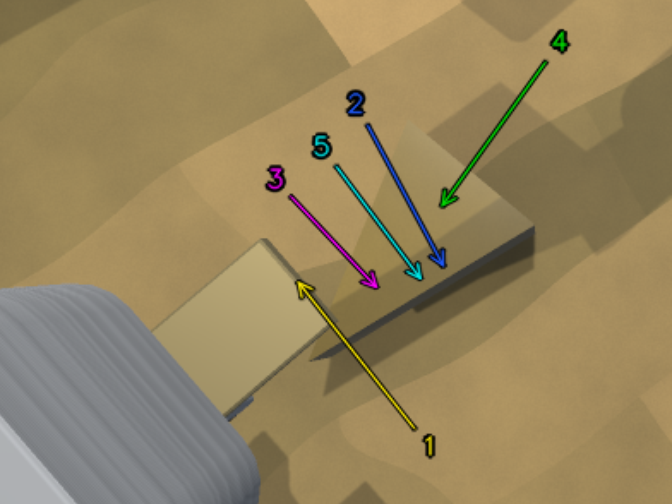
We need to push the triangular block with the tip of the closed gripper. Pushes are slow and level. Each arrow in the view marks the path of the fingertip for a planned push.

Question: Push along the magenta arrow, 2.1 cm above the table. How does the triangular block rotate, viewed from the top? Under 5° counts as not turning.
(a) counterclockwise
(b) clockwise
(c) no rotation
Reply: a
